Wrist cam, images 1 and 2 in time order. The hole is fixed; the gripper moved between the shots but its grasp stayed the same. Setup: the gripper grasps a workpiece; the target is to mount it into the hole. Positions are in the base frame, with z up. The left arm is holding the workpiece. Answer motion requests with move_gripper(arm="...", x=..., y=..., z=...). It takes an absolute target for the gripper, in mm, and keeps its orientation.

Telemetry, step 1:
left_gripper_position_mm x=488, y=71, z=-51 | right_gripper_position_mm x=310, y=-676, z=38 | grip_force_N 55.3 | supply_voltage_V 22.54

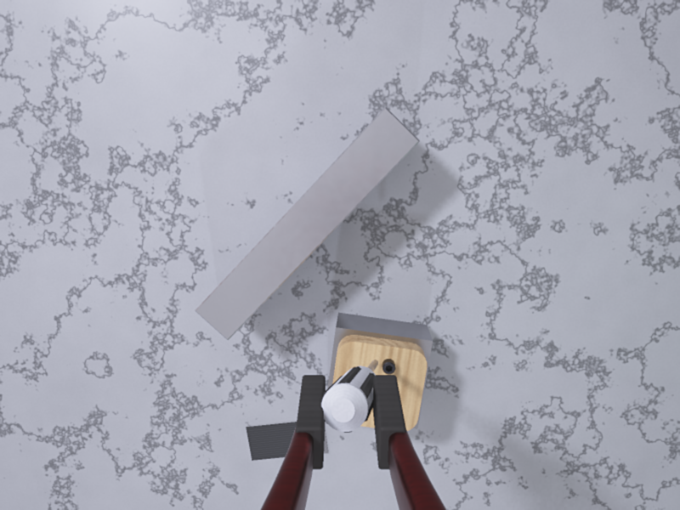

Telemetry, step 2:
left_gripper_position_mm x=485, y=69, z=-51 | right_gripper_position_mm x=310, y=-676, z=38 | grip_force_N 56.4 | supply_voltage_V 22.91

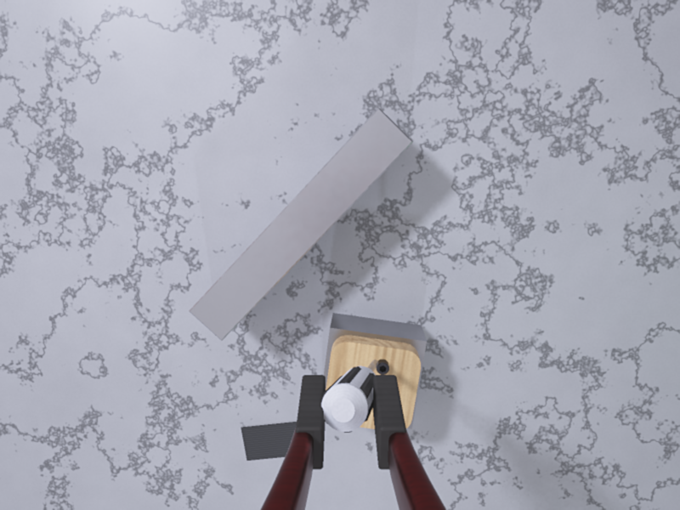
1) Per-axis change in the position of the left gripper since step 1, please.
x=-3, y=-2, z=0
